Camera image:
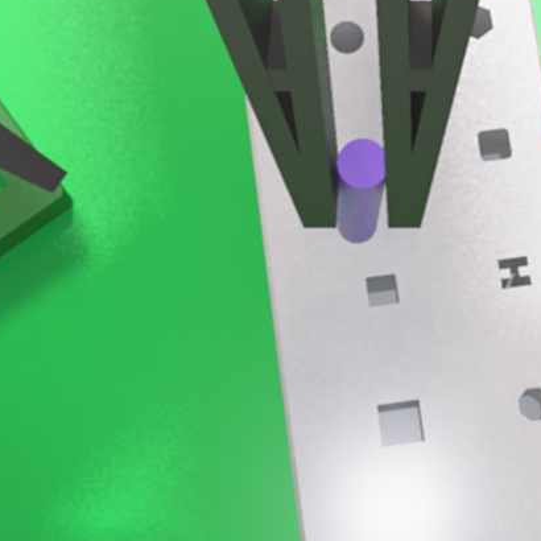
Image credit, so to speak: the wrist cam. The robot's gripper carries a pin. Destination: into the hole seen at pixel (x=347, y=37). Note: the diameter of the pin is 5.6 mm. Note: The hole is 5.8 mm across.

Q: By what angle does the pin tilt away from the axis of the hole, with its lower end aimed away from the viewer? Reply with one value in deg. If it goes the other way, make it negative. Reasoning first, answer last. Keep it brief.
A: Lower end at (357, 223)
30 mm back along its center line: (361, 176)
If it were straight, that would be at (348, 160)
The difference has a component of 16.3 px toward the viewer
At about 8.46 px/mm, that's 16.3 / 8.46 = 1.9 mm
Its upper end leans asin(1.9 / 30) = 4° that way, so its lower end points away from the viewer
Answer: 4

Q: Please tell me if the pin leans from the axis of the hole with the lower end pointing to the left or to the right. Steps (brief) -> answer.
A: Lower end at (357, 223)
30 mm back along its center line: (361, 176)
If it were straight, that would be at (348, 160)
The difference has a component of 11.3 px to the right
At about 8.75 px/mm, that's 11.3 / 8.75 = 1.3 mm
Its upper end leans asin(1.3 / 30) = 2° that way, so its lower end points to the left
Answer: left

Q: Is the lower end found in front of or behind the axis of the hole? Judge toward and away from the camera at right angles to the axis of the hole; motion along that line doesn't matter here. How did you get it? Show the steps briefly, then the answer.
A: Lower end at (357, 223), hole at (347, 37)
Gap along the axis ≈ 26.4 mm
Pushed straight in, it lands at (362, 263)
Its miss has a component of 226.2 px toward the viewer
Scale that way ≈ 5.9 px/mm
Offset = 226.2 / 5.9 = 38.3 mm
Answer: in front

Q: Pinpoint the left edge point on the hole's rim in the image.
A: (329, 39)

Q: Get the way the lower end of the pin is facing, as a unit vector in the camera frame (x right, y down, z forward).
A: [-0.08, 0.09, 0.99]
